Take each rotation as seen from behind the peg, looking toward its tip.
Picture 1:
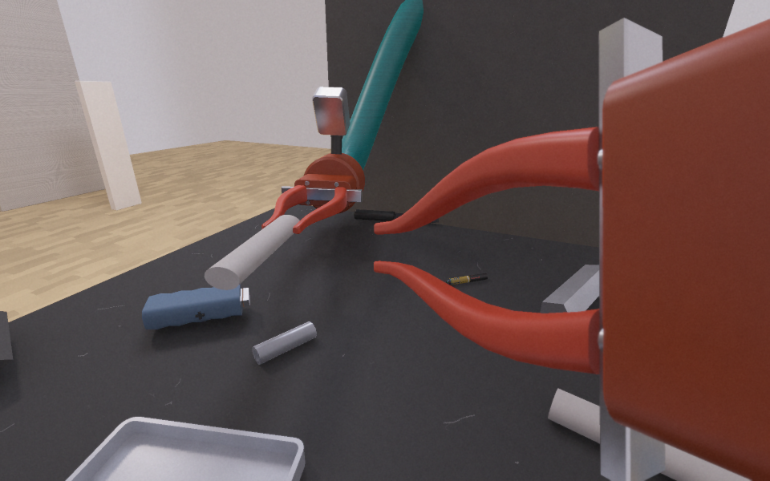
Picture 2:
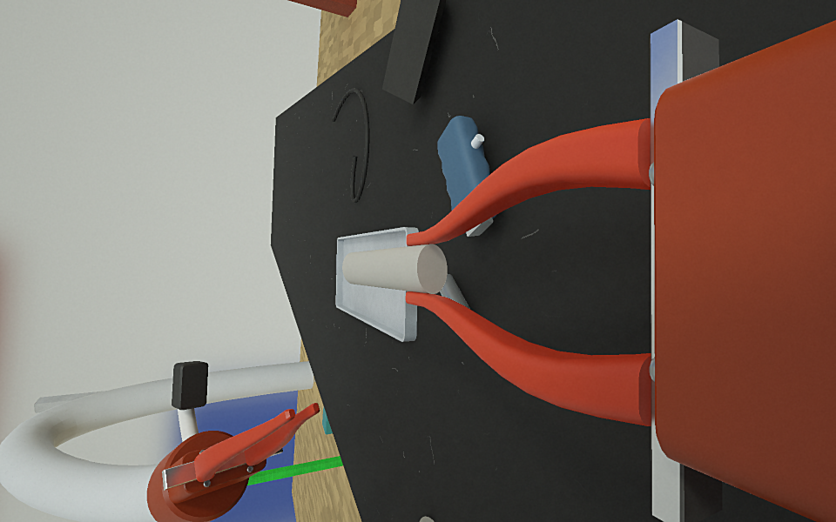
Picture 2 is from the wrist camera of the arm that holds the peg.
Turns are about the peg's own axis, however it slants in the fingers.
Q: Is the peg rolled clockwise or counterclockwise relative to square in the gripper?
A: counterclockwise
